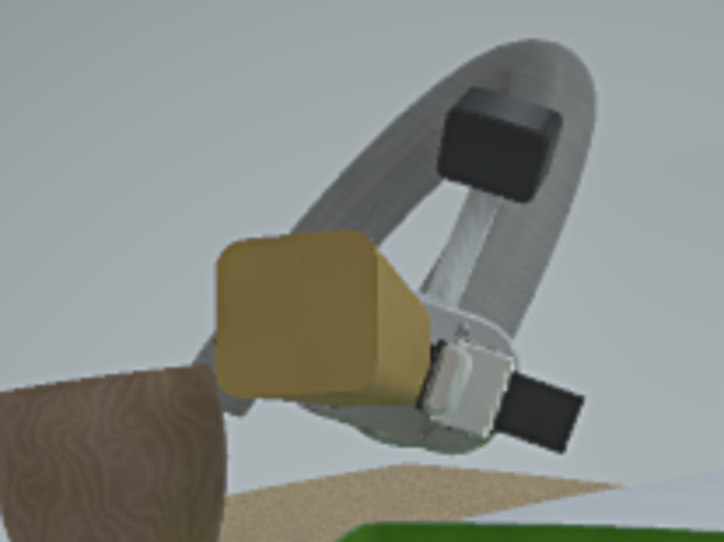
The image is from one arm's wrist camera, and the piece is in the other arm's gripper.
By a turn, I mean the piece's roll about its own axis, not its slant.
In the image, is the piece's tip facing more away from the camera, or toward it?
Toward
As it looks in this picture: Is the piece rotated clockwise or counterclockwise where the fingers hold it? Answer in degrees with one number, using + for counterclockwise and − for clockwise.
+20
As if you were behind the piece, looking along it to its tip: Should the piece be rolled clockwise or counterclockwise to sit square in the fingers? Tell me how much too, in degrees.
Counterclockwise, 20°
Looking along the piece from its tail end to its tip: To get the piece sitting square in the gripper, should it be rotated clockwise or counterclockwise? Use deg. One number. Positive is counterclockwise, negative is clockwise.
+20
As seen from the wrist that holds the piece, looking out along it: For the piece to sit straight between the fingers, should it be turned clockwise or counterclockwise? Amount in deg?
Counterclockwise, 20°
